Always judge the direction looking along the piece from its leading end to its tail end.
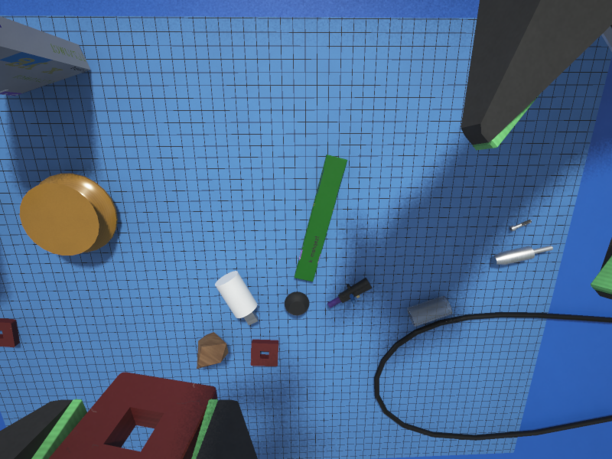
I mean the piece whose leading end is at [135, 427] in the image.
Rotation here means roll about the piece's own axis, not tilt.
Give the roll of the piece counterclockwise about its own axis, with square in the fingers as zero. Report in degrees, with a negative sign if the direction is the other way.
-10
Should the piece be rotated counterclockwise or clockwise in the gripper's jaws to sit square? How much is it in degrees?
counterclockwise, 10°
